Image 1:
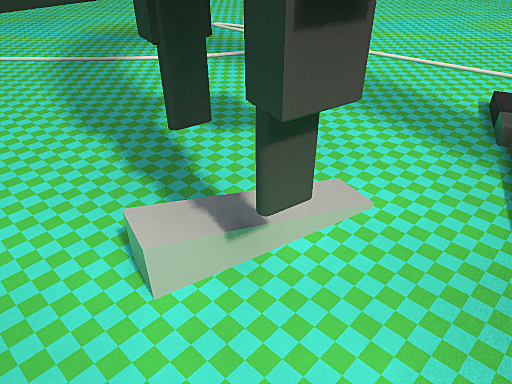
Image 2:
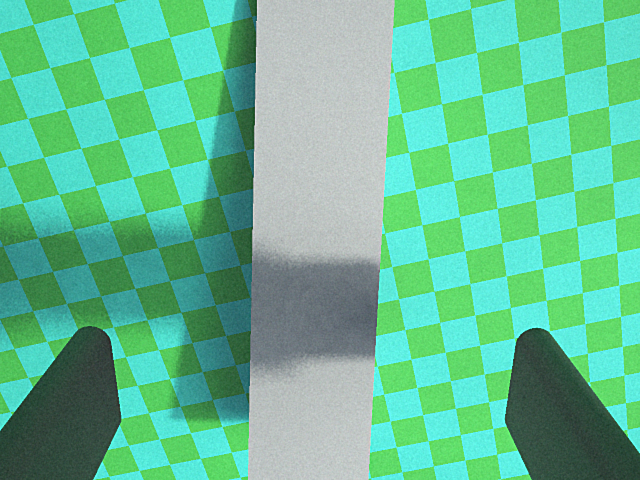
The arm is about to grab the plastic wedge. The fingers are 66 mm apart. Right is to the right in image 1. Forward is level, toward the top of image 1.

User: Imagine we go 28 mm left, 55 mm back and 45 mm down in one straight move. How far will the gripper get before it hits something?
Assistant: About 46 mm
